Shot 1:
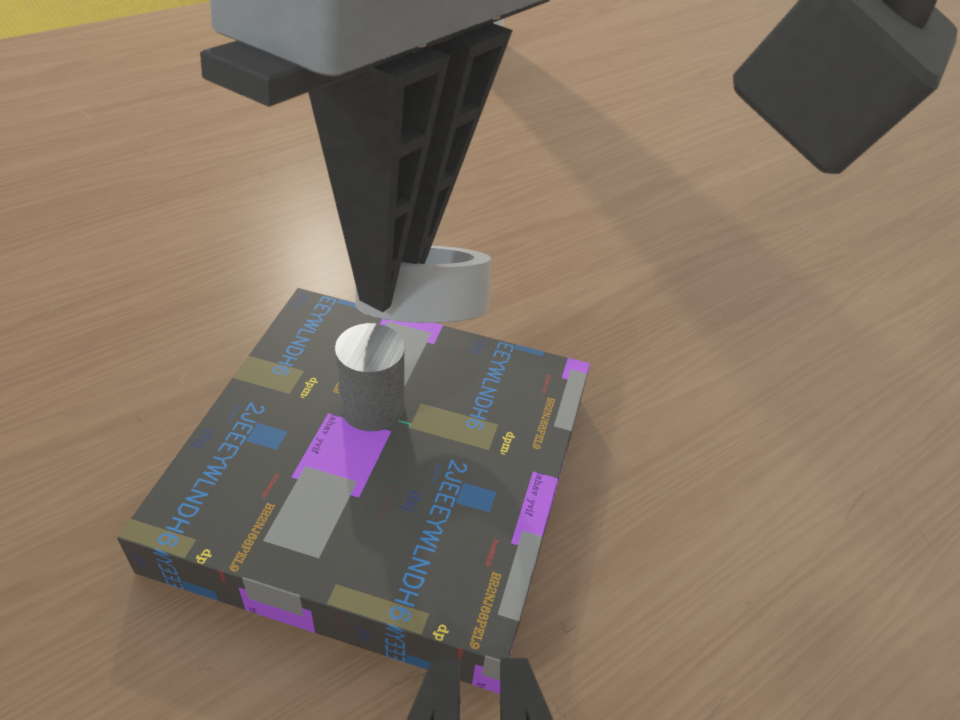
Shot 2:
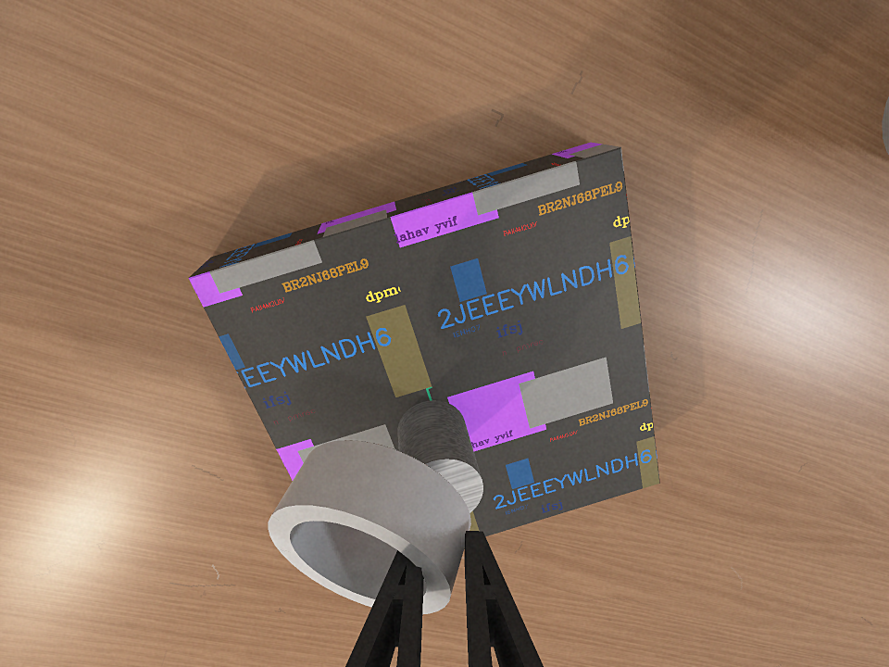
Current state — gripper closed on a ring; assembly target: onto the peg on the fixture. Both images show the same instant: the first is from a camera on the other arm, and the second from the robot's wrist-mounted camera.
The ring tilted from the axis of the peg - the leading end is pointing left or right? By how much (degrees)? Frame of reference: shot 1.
1° left
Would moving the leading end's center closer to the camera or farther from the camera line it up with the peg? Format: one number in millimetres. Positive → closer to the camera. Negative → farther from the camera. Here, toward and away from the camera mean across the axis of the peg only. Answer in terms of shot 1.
7
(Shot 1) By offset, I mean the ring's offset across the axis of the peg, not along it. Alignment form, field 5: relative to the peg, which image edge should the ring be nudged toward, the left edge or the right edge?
Left edge
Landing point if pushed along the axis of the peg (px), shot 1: x=421, y=332
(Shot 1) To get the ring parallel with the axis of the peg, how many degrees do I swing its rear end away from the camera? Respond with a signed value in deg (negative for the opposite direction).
-29
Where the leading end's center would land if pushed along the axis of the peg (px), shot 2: x=384, y=468
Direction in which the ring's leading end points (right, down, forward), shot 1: [-0.04, 0.96, 0.29]
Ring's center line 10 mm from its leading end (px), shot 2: x=370, y=534
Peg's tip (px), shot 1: x=370, y=346
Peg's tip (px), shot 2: x=443, y=492
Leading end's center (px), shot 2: x=385, y=498
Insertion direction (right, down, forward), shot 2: [-0.13, -0.40, 0.91]
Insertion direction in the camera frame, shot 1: [-0.07, 0.69, 0.72]
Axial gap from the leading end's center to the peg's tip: 12 mm
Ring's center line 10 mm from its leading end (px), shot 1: x=423, y=278
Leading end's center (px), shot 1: x=422, y=307
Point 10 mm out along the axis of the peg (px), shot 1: x=369, y=325
